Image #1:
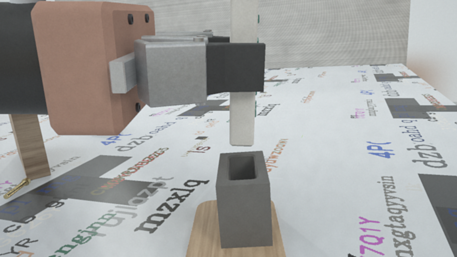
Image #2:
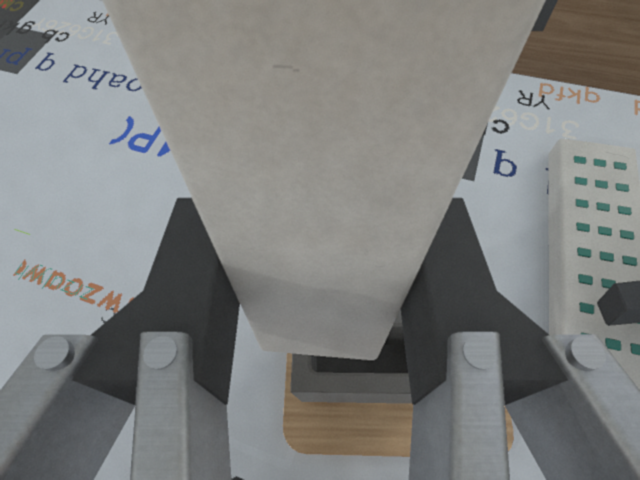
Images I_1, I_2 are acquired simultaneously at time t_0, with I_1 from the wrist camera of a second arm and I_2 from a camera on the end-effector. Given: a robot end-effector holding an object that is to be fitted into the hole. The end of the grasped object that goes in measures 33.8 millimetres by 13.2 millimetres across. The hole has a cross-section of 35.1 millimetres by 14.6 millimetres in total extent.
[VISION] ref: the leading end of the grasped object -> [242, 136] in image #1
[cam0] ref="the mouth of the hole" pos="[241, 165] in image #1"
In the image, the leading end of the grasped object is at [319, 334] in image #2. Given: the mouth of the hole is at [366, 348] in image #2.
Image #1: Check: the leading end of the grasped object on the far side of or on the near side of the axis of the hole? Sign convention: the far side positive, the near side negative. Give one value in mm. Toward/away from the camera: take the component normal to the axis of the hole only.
13.9
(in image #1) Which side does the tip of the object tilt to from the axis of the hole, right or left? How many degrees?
Left, 4.6 degrees
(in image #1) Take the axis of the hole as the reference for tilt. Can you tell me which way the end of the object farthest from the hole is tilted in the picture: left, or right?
Right
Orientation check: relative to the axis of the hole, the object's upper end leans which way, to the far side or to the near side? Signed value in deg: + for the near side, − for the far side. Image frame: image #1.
3.4
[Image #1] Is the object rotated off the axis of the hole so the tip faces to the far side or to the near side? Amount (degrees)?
Far side, 3.4 degrees
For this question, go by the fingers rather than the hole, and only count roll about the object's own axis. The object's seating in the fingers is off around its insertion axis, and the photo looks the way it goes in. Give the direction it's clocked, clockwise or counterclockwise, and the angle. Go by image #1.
clockwise, 4.8°
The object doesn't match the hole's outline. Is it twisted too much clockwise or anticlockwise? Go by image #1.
clockwise
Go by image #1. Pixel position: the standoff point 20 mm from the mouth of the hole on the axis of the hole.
[239, 131]
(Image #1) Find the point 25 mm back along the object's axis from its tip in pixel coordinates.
[243, 94]
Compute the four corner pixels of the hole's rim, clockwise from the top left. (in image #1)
[229, 155], [253, 154], [256, 178], [227, 179]
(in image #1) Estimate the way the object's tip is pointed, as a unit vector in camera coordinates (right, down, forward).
[-0.01, 0.95, 0.32]
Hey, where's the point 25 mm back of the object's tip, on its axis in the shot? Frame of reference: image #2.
[319, 300]
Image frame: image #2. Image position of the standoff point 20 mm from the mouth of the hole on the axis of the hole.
[369, 333]
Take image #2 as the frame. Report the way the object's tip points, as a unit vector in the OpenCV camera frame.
[0.00, 0.52, 0.85]
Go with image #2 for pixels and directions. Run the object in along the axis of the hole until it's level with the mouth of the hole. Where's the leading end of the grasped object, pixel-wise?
[322, 343]
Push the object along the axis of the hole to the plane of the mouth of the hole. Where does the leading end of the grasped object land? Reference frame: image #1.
[244, 156]
